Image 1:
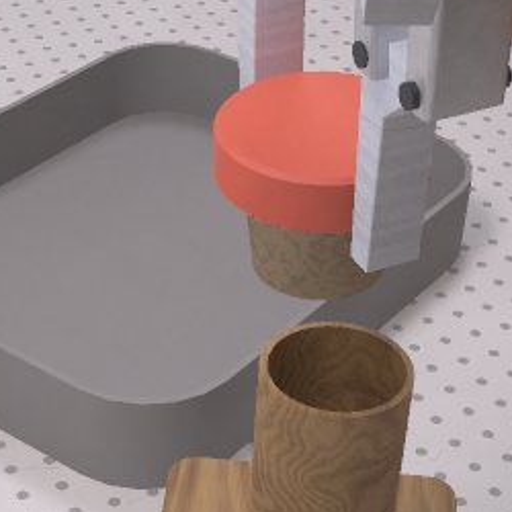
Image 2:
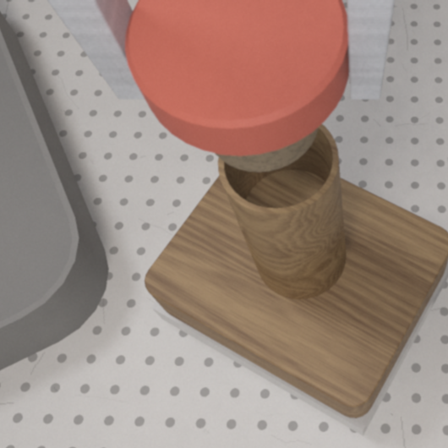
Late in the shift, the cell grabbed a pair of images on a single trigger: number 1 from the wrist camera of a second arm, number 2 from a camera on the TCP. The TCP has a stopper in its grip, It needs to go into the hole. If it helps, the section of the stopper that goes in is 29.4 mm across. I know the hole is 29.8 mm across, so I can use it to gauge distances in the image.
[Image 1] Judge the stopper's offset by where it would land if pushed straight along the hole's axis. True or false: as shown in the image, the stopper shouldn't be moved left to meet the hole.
True

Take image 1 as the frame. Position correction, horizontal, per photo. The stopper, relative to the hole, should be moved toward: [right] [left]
Right

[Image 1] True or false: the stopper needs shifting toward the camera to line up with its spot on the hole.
False

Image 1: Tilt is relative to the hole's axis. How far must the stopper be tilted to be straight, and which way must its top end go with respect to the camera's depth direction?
2 degrees, top end away from the camera

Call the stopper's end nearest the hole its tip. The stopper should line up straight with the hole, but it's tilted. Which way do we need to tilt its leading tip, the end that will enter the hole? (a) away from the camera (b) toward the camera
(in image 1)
b

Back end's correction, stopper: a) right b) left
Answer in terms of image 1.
a

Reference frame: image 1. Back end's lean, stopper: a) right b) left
b
